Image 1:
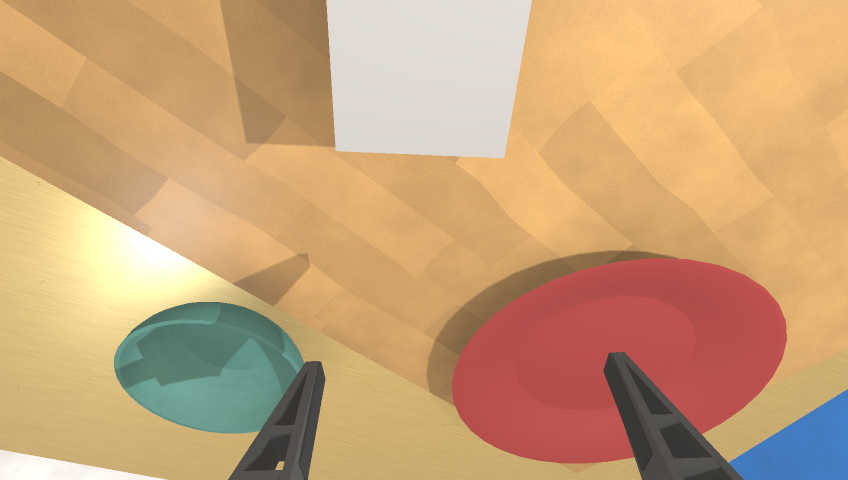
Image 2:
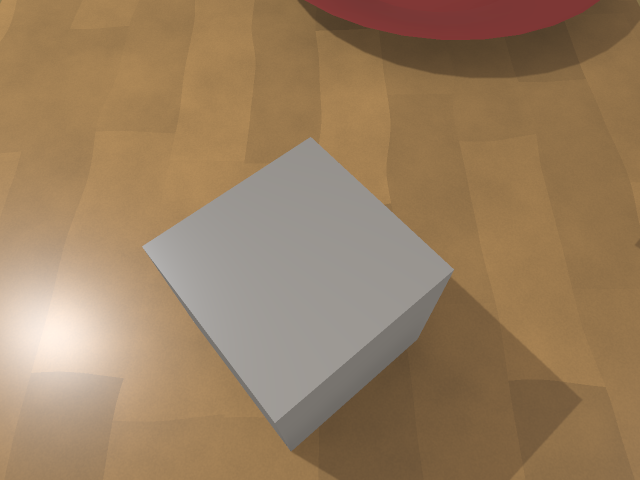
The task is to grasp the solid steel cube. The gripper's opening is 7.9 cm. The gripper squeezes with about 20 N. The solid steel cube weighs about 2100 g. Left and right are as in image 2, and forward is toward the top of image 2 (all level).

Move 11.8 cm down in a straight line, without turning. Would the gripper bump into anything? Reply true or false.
false
